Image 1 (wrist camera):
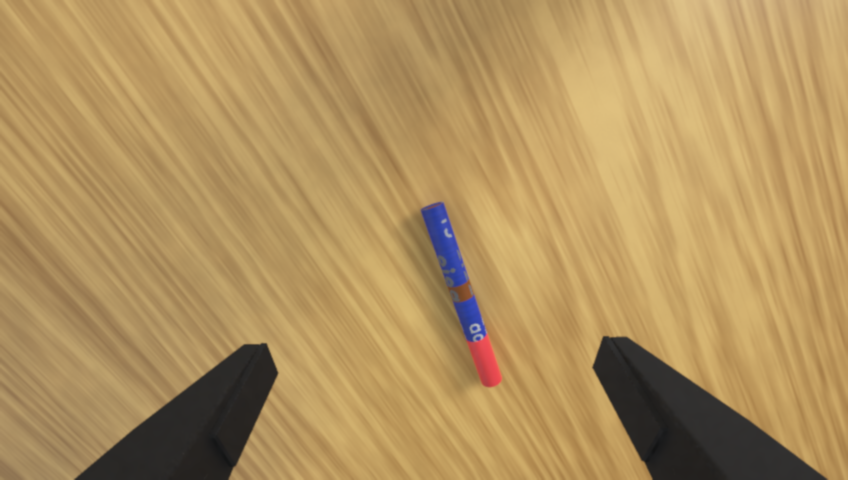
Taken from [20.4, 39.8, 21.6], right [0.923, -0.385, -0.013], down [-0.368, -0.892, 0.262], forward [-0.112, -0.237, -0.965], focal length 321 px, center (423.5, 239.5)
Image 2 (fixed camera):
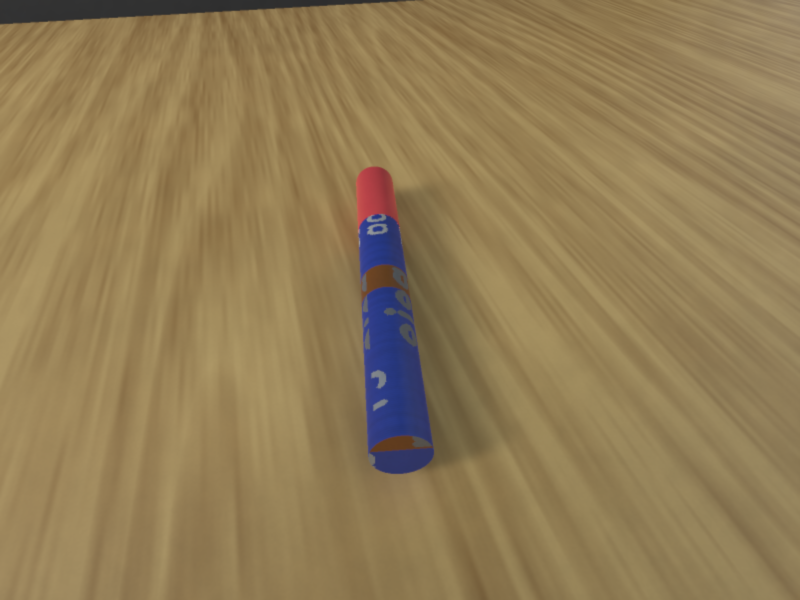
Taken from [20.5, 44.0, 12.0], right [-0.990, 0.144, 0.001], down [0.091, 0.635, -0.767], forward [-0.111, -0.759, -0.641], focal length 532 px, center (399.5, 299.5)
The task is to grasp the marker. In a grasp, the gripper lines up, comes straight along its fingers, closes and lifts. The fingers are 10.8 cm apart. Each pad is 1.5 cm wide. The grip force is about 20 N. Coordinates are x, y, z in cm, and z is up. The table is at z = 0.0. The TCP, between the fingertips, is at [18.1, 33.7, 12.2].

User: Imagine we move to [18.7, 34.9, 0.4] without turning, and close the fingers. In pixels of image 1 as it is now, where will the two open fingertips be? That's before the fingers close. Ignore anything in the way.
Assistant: [353, 233] and [512, 229]

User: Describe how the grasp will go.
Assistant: It's held firmly, and lifts cleanly.

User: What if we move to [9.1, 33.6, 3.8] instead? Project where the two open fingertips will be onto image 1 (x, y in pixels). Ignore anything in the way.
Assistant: [212, 322] and [384, 318]

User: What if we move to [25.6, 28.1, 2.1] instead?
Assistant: [486, 293] and [653, 289]

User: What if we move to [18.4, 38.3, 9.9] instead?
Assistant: [247, 216] and [538, 208]

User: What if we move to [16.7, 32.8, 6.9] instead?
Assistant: [306, 316] and [519, 311]

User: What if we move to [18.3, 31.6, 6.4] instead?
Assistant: [347, 319] and [553, 315]

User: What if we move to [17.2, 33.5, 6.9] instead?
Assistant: [309, 300] and [524, 295]

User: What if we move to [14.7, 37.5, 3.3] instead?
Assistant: [262, 231] and [445, 226]

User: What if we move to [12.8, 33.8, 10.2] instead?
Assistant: [184, 368] and [443, 363]
